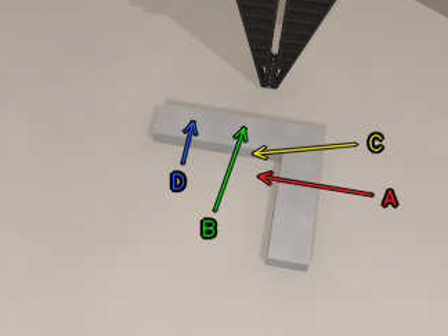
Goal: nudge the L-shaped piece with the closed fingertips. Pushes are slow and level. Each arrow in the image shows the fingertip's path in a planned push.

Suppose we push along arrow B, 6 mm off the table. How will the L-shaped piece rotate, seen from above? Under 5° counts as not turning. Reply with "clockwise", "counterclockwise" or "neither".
clockwise

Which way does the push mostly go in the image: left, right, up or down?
up

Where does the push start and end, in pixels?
From (214, 210) to (244, 128)
